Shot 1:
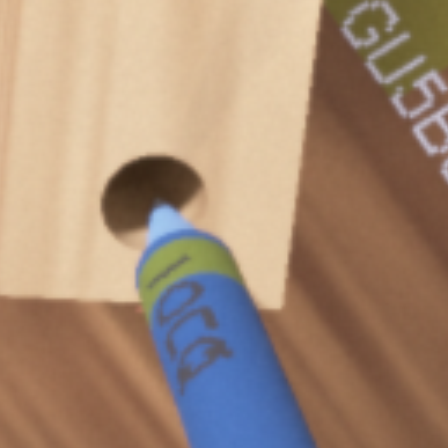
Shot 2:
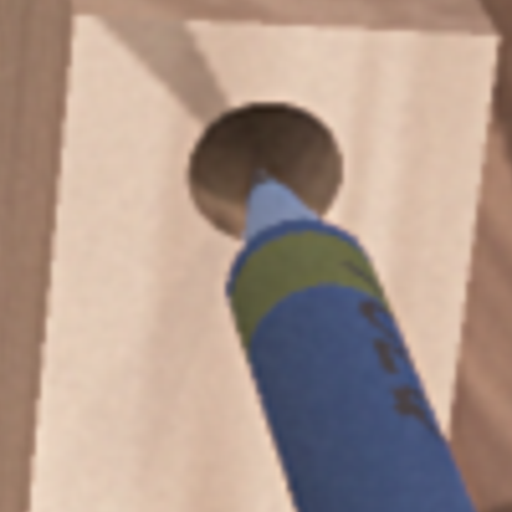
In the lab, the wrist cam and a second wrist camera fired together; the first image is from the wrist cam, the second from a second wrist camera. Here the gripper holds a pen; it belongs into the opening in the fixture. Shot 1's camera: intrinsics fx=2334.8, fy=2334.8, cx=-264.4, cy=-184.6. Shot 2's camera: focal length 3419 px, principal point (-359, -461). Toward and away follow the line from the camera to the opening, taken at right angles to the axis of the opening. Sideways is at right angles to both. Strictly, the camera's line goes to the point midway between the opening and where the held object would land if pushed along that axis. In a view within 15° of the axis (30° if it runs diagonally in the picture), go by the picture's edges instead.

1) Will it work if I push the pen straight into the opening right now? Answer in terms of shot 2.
Yes. It's lined up and straight, so guide it straight in.
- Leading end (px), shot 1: (158, 203)
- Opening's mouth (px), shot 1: (154, 203)
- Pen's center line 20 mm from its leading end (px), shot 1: (197, 304)
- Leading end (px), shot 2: (260, 175)
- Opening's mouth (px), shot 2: (265, 172)
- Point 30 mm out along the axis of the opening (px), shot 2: (356, 415)
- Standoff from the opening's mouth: 0.2 mm
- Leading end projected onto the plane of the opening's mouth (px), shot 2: (259, 174)
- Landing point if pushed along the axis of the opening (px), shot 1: (158, 202)
